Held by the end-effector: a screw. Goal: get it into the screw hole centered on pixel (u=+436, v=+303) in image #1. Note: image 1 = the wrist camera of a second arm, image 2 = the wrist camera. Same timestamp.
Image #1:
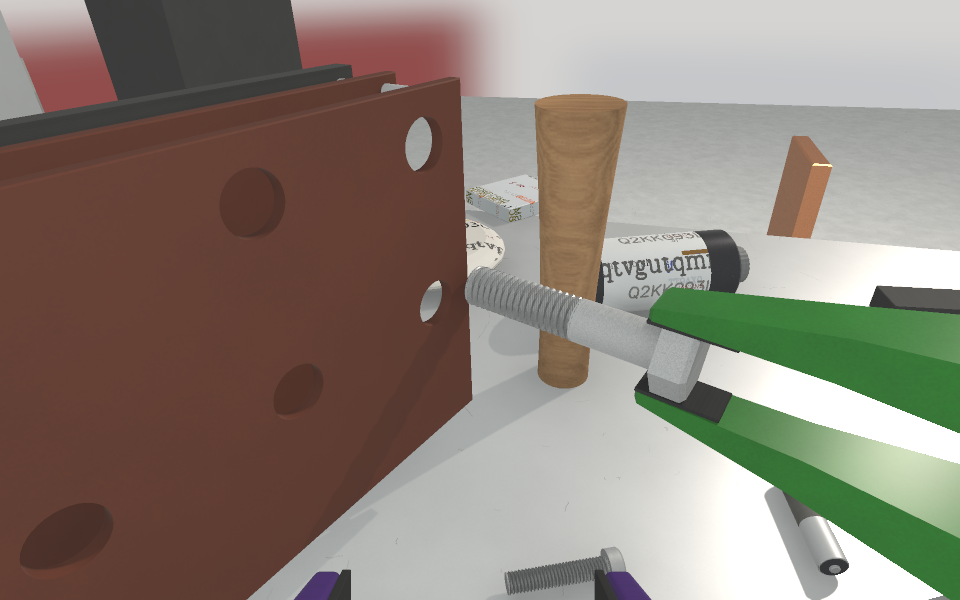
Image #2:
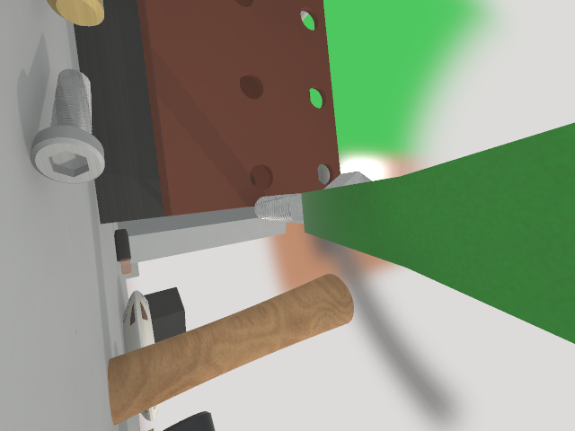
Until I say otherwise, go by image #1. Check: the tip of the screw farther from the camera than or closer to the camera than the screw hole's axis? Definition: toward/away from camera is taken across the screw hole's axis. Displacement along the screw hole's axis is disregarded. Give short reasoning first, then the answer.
Image #1: tip at (475, 284), screw hole at (436, 303)
Image #2: tip at (264, 208), screw hole at (261, 176)
Let g be the gap along the axis, d the offset away from image #1's camera, and s the offset downward in image #1
s ≈ -11.5 mm
In image #1 it looks 11.7 mm out along the axis: 0.81 g + 0.58 d + 0.02 s = 11.7
In image #2 it looks -4.2 mm out along the axis: 0.47 g - 0.66 d - 0.58 s = -4.2
Solving: g = 1.9 mm, d = 17.9 mm
=> farther
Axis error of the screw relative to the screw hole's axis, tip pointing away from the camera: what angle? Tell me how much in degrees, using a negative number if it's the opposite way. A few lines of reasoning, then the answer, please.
Tip at (475, 284)
50 mm back along its center line: (595, 325)
If it were straight, that would be at (593, 324)
The difference has a component of 1.7 px farther from the camera
At about 1.03 px/mm, that's 1.7 / 1.03 = 1.7 mm
Its tail end leans asin(1.7 / 50) = 2° that way, so its tip points closer to the camera
=> -2
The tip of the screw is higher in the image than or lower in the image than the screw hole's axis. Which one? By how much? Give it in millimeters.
11.5 mm higher
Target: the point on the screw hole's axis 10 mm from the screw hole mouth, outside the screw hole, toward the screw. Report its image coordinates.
(457, 311)
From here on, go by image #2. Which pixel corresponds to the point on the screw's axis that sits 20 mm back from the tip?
(279, 208)
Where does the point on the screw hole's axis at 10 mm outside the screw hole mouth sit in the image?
(269, 174)
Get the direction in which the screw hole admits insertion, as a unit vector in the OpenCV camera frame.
[-0.54, 0.03, 0.84]
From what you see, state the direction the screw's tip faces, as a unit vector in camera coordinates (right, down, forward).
[-0.52, 0.00, 0.85]
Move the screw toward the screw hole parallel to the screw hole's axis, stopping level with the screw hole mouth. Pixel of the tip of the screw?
(263, 208)
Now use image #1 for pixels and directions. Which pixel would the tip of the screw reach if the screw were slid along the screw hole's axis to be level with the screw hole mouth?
(471, 283)
